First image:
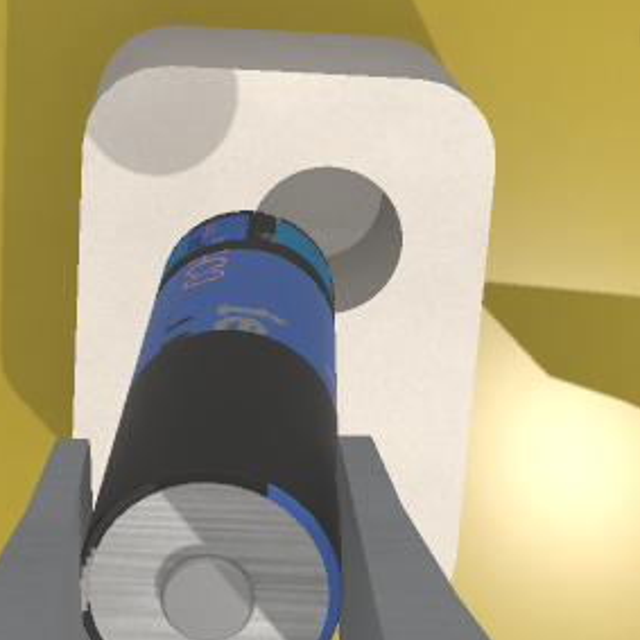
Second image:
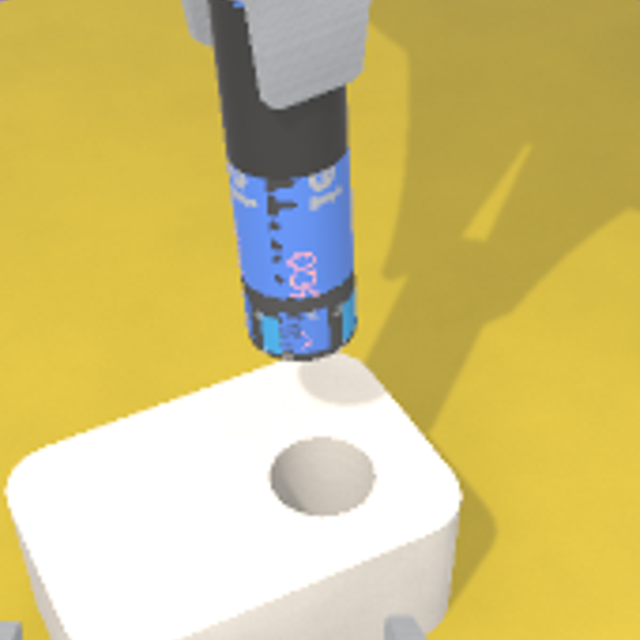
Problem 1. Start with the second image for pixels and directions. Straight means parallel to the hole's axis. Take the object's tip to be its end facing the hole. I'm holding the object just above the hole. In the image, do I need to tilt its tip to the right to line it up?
No

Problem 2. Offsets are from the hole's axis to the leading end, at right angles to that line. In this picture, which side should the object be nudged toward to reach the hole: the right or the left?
It should be nudged toward the right.

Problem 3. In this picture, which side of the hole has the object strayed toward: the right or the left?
It has strayed toward the left.

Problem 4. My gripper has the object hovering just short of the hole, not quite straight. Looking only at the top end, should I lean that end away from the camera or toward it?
Toward the camera.

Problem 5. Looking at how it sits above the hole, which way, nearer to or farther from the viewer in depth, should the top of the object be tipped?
Toward the viewer

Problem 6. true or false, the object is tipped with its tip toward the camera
true

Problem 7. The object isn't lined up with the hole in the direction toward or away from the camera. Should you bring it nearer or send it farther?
Nearer
